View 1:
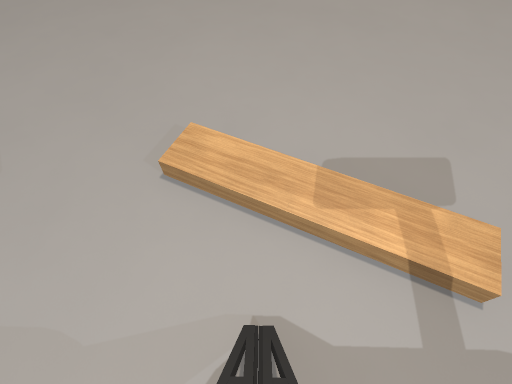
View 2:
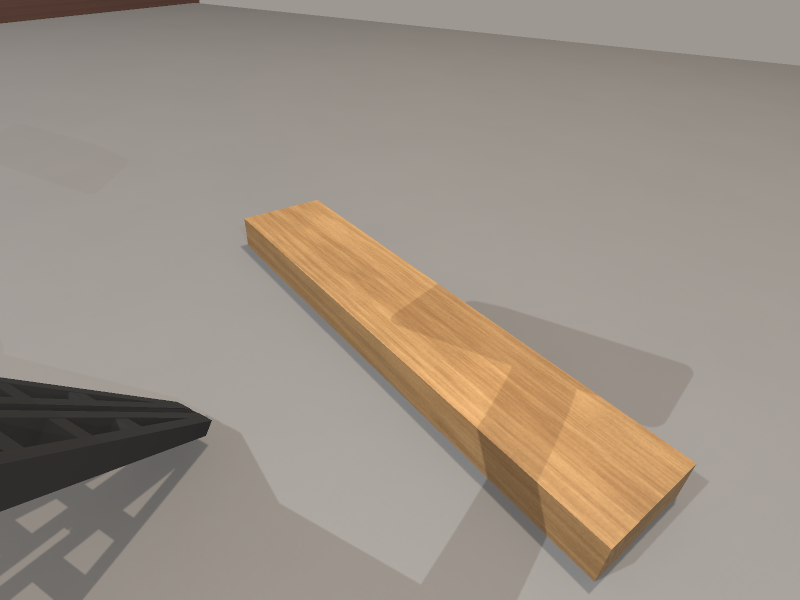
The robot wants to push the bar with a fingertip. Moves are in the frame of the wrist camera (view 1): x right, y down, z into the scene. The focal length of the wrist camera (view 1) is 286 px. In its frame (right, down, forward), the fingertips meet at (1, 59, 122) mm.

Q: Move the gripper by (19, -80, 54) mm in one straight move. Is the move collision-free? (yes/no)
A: no

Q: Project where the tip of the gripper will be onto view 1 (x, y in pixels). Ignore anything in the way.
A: (289, 156)

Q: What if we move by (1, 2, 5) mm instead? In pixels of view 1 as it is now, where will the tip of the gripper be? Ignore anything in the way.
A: (261, 328)

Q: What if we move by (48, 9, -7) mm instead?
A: (377, 361)
